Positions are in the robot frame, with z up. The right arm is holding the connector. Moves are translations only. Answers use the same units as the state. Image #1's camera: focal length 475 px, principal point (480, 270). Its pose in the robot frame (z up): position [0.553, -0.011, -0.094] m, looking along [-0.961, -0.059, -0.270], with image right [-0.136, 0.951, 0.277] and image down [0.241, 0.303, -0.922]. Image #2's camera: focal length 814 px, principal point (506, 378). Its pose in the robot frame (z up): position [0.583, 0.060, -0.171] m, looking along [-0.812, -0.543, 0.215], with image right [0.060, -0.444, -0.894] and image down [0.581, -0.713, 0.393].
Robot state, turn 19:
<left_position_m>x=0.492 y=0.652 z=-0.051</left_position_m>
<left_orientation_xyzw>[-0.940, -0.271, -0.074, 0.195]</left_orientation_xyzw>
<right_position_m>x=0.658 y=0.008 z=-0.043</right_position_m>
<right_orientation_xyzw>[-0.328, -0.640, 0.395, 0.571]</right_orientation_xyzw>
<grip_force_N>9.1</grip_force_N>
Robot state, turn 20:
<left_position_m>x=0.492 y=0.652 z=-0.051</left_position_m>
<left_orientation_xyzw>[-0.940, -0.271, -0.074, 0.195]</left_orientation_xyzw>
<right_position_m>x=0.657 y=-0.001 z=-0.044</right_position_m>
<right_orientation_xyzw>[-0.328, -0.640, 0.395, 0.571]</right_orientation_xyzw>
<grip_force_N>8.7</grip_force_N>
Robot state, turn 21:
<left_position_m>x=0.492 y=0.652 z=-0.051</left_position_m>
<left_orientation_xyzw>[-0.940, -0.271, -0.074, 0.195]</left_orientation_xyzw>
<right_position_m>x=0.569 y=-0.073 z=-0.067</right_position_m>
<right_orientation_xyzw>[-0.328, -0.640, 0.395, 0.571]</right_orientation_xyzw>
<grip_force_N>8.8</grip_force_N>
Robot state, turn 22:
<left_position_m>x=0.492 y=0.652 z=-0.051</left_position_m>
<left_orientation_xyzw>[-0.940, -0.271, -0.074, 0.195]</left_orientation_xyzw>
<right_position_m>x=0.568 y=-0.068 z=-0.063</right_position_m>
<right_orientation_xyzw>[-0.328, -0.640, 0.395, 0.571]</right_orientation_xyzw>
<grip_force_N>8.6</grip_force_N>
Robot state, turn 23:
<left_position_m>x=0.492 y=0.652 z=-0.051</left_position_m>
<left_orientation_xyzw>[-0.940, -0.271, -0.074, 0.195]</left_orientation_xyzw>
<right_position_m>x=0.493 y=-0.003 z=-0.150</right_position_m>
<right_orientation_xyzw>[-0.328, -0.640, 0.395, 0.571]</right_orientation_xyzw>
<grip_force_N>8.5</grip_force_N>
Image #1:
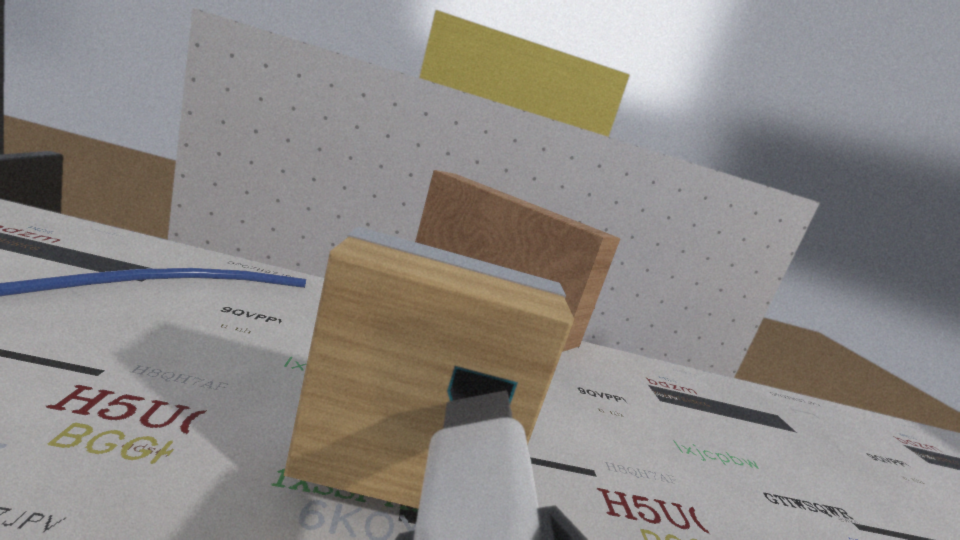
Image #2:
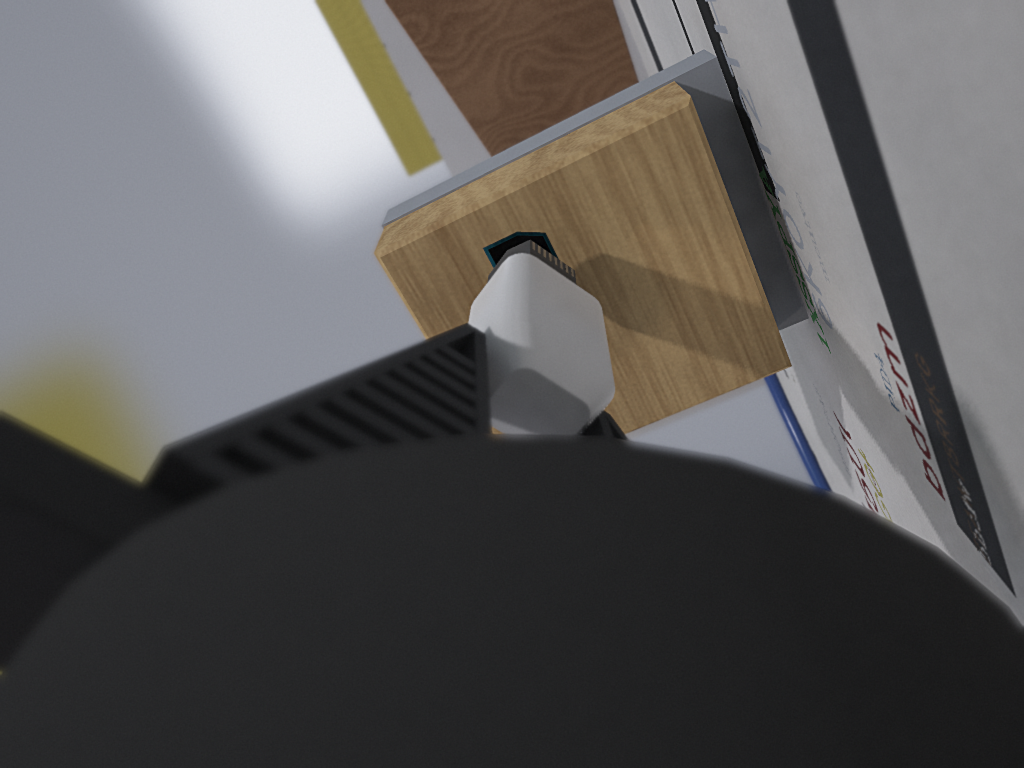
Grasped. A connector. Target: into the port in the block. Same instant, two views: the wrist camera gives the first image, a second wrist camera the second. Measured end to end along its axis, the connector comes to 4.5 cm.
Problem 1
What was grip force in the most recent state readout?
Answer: 8.5 N
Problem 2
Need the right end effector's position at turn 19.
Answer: x=0.658 y=0.008 z=-0.043
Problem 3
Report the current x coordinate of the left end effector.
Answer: 0.492
